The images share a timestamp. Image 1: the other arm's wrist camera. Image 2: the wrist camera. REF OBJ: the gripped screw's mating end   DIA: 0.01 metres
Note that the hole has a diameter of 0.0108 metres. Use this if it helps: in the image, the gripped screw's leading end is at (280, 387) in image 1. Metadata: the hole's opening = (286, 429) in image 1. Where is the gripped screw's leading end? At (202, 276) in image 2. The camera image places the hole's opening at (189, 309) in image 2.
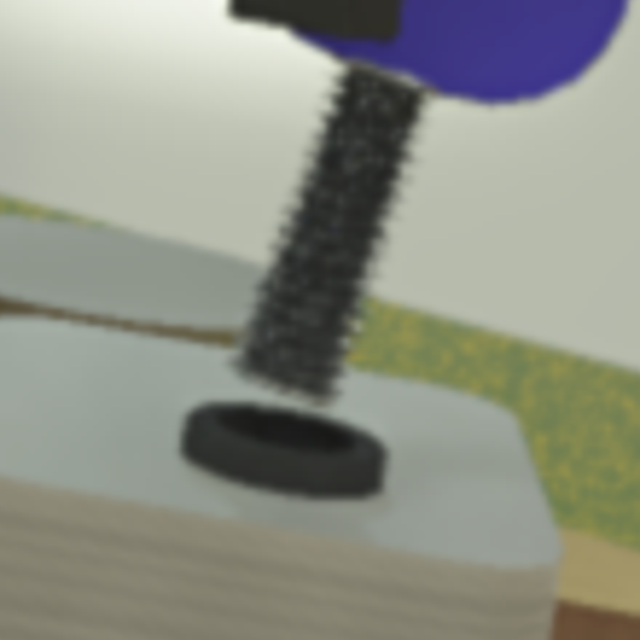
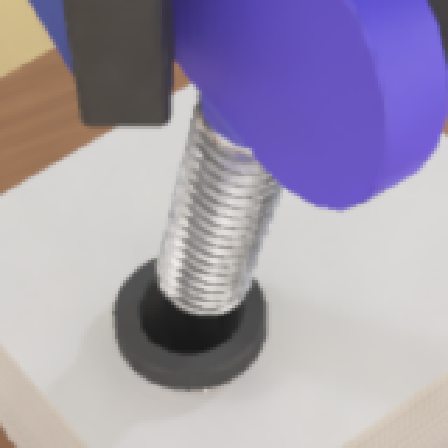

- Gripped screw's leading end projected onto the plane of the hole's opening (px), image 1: (275, 420)
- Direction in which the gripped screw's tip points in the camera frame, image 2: [-0.20, 0.39, 0.90]
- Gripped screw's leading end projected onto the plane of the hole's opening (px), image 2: (203, 291)
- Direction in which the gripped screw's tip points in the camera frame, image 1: [-0.34, 0.94, -0.05]
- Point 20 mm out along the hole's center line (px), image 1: (324, 181)
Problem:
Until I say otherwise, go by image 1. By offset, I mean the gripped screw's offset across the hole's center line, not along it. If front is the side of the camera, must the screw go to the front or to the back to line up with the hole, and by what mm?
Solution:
To the front, 2.5 mm.
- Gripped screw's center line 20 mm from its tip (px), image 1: (361, 150)
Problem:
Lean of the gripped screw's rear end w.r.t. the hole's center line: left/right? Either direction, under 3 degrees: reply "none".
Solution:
Right
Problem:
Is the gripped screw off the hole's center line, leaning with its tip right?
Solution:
No
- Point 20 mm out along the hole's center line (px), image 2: (178, 180)
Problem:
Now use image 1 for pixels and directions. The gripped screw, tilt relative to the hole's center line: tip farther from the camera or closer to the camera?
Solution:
Closer
